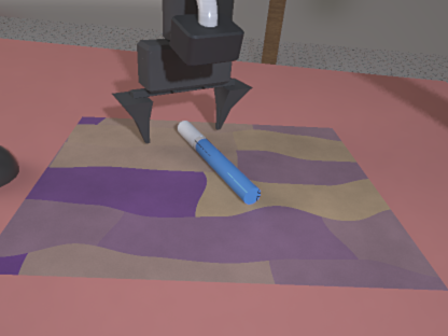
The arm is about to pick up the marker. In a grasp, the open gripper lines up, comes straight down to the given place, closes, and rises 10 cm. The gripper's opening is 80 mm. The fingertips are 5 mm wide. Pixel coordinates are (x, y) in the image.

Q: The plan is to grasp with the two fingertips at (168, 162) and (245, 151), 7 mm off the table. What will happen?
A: It's held firmly, and lifts cleanly.
